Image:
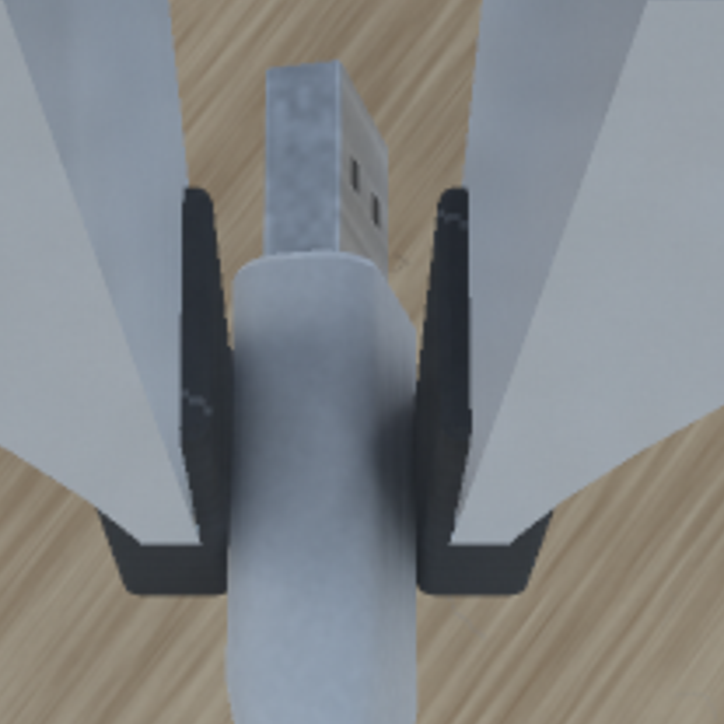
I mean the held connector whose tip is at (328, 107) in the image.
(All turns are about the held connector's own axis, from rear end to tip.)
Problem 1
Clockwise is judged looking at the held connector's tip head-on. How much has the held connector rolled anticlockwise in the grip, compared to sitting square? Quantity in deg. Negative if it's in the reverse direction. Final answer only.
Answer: -14.5

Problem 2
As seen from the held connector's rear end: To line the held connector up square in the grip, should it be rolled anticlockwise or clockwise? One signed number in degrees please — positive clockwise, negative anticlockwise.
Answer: 14.5

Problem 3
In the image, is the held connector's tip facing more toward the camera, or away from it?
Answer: away
